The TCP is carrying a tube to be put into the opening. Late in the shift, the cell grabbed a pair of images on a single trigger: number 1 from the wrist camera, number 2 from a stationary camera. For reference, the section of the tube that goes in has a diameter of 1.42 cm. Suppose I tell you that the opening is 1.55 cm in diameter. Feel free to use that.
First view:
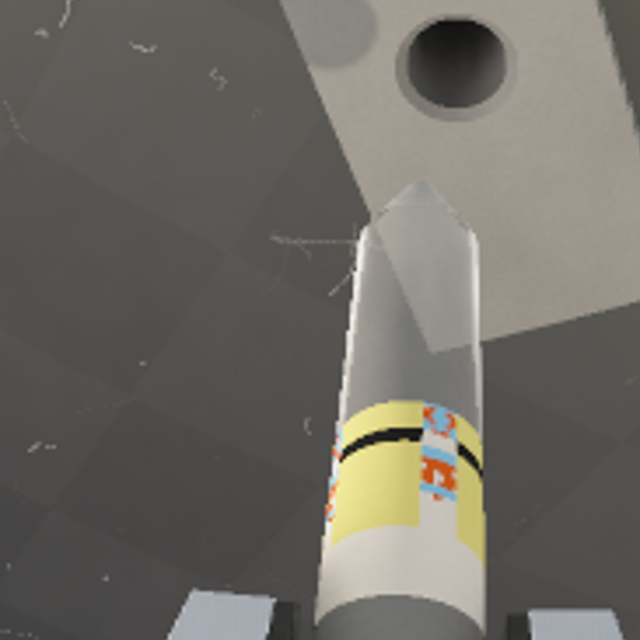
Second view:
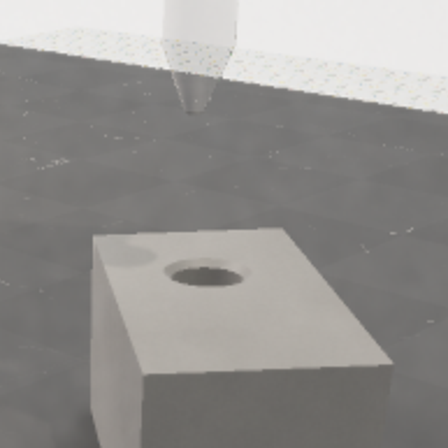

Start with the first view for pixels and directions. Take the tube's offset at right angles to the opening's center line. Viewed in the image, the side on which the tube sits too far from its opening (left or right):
Left
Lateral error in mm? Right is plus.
-5 mm
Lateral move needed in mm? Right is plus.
5 mm
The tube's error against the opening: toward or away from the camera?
Away
